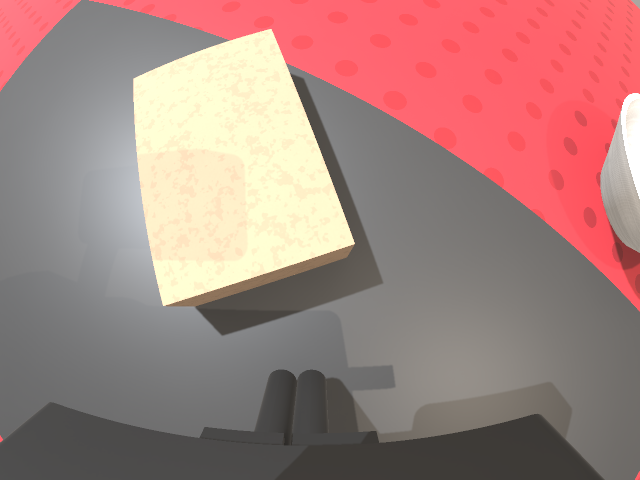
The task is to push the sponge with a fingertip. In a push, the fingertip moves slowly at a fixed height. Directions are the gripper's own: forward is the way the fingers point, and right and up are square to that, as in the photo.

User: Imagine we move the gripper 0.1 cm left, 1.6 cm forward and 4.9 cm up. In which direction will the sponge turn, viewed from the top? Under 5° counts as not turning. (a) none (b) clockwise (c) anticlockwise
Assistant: c
